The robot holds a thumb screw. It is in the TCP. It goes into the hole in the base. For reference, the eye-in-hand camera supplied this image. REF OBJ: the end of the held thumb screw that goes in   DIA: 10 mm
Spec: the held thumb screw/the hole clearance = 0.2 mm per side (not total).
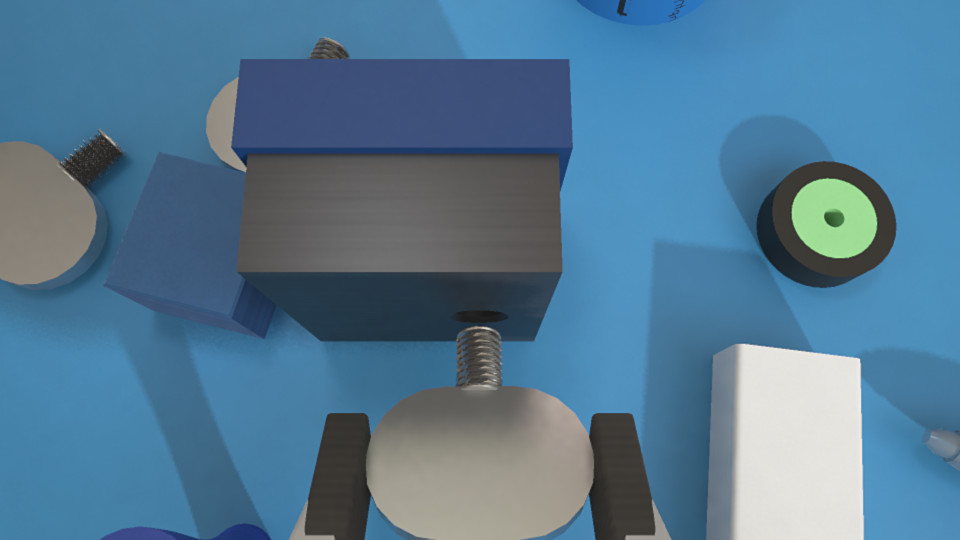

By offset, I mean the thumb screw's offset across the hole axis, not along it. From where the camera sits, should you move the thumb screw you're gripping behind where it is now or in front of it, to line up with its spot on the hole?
In front
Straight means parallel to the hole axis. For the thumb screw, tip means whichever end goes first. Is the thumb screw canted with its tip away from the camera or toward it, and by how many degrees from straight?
Tip away from the camera, 21°
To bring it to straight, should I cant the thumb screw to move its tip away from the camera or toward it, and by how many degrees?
Tip toward the camera, 21°
